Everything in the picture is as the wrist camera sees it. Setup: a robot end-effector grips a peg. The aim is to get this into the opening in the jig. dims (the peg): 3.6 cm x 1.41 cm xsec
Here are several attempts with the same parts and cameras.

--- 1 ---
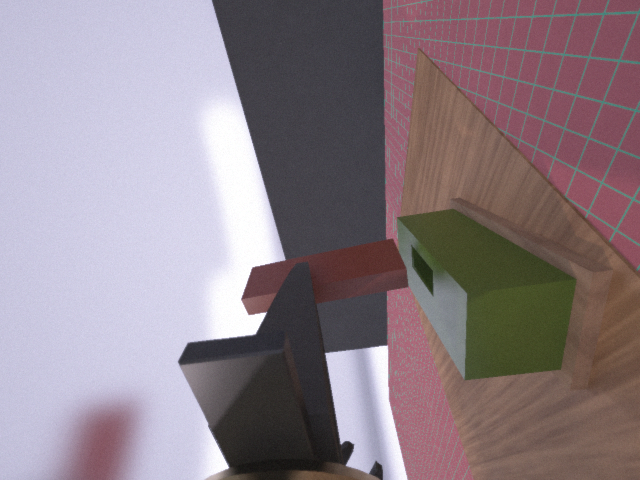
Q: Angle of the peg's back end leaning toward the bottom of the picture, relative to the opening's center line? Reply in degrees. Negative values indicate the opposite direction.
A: +2.8

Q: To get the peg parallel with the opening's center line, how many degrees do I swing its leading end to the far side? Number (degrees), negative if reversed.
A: +4.2

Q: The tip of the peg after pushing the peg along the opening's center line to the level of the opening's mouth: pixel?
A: (414, 259)

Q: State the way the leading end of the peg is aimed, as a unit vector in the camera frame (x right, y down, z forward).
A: [0.97, -0.20, -0.13]

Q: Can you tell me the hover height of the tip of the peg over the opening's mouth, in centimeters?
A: 0.89 cm

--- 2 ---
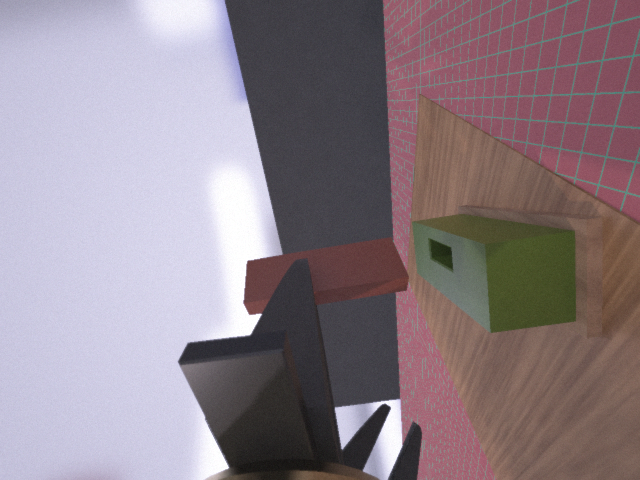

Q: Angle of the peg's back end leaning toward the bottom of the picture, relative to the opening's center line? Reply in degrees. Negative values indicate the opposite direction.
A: +0.6

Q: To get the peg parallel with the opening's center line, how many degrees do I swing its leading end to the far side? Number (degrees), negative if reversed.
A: -2.0

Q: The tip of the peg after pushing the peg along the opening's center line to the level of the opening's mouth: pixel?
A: (441, 256)

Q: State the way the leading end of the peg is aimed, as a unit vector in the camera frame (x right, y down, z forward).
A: [0.99, -0.16, -0.01]

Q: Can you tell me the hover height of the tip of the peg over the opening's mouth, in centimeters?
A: 2.84 cm

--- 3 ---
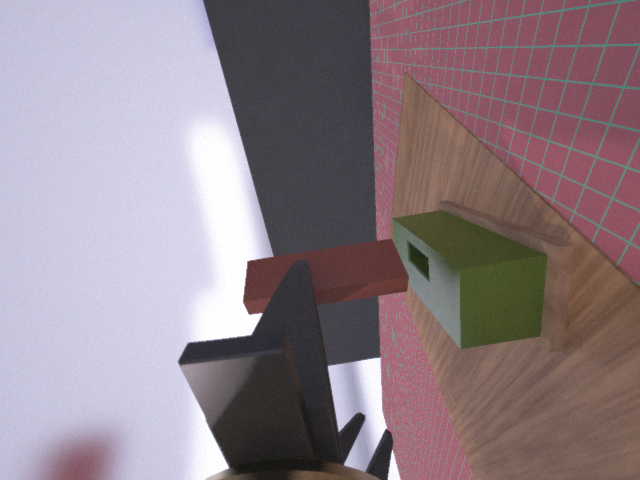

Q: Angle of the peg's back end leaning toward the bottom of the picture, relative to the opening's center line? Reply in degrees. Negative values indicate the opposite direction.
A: -0.7

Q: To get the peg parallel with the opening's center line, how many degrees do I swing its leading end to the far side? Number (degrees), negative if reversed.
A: +0.2

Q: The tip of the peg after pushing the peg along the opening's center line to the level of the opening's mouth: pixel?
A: (418, 260)

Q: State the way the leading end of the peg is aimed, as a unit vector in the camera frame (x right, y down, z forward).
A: [0.99, -0.15, -0.02]

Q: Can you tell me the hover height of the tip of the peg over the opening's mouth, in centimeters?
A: 1.32 cm

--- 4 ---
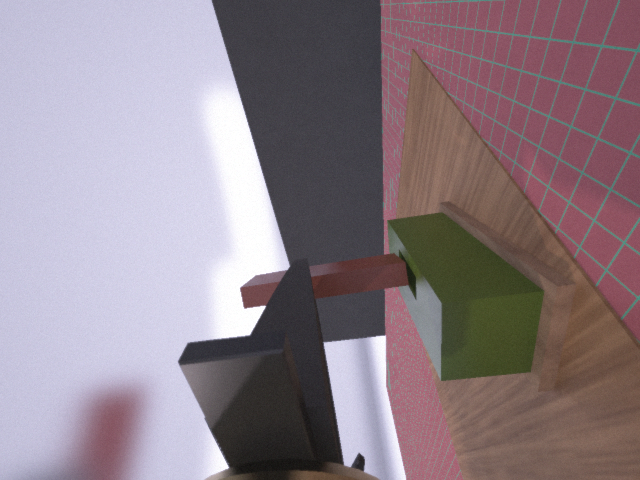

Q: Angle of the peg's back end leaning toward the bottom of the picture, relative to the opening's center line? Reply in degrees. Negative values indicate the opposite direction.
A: +1.1

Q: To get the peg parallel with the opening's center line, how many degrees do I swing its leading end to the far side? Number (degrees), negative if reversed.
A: +1.7

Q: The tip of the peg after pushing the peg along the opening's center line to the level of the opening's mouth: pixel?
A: (403, 267)

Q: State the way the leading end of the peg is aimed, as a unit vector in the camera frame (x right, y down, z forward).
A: [0.98, -0.16, -0.11]

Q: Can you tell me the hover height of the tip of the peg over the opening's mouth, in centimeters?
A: 0.19 cm

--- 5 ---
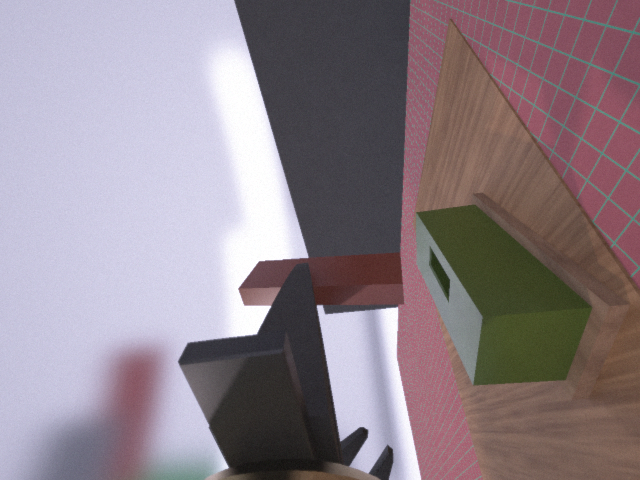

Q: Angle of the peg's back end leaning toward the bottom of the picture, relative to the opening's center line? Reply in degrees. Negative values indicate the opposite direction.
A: -4.2

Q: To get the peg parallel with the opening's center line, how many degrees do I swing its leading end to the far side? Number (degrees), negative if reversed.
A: +8.2

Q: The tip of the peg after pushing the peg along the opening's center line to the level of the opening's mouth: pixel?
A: (440, 272)

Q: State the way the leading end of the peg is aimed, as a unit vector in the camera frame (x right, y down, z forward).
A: [0.96, -0.07, -0.28]

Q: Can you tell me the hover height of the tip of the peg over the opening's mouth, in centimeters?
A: 2.23 cm

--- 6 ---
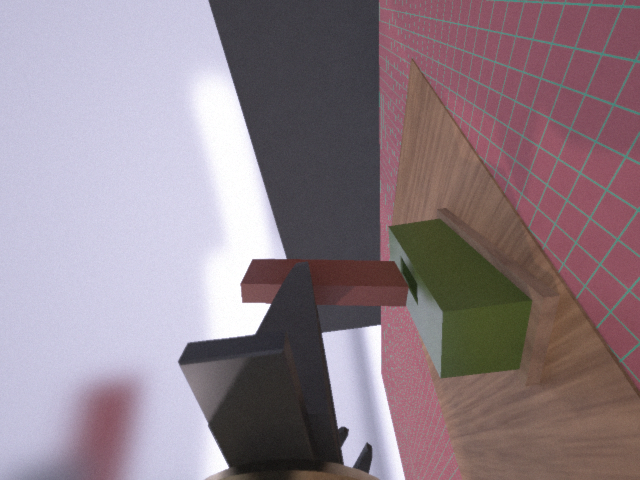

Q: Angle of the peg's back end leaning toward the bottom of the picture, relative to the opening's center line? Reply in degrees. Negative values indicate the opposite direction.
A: -8.9

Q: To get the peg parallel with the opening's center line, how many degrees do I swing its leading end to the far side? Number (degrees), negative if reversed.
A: -4.7

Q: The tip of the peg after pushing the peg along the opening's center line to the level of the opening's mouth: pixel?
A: (409, 280)

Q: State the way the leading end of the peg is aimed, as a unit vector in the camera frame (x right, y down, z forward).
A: [1.00, 0.02, -0.01]

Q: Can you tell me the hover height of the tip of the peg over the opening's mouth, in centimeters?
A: 0.66 cm

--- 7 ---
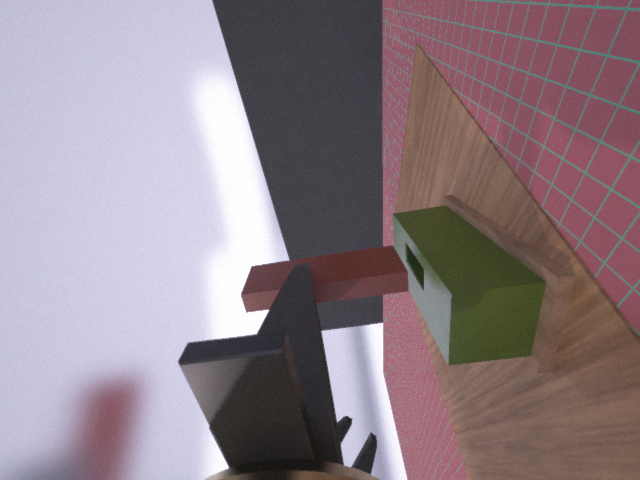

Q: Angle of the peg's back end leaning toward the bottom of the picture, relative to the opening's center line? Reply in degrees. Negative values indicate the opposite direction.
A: 0.0

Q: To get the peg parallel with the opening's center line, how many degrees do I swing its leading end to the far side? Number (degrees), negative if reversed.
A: 0.0

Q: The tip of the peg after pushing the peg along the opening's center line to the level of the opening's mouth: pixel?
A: (413, 264)

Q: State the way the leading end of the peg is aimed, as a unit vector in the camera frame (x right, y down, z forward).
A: [0.99, -0.15, -0.07]

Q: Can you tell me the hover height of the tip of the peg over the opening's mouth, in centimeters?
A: 0.89 cm

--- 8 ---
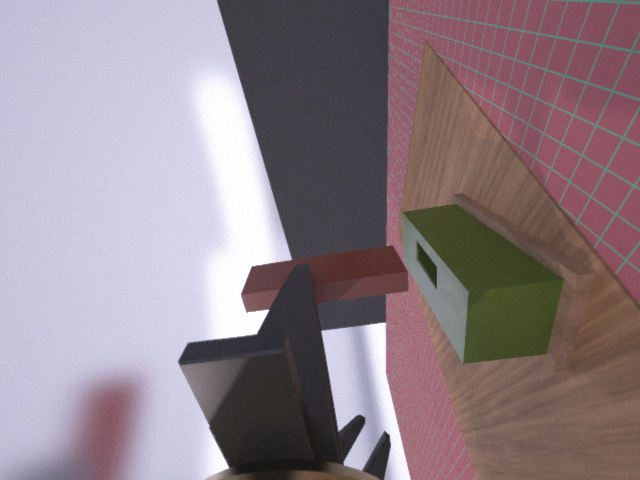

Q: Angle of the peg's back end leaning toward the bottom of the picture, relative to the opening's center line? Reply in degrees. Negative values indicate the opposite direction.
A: 0.0

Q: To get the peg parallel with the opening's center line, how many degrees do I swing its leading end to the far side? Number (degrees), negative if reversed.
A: +0.1

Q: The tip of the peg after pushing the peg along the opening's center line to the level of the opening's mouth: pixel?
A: (425, 263)

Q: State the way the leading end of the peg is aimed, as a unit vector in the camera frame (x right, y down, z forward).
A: [0.99, -0.15, -0.07]

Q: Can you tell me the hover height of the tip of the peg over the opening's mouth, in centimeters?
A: 1.65 cm
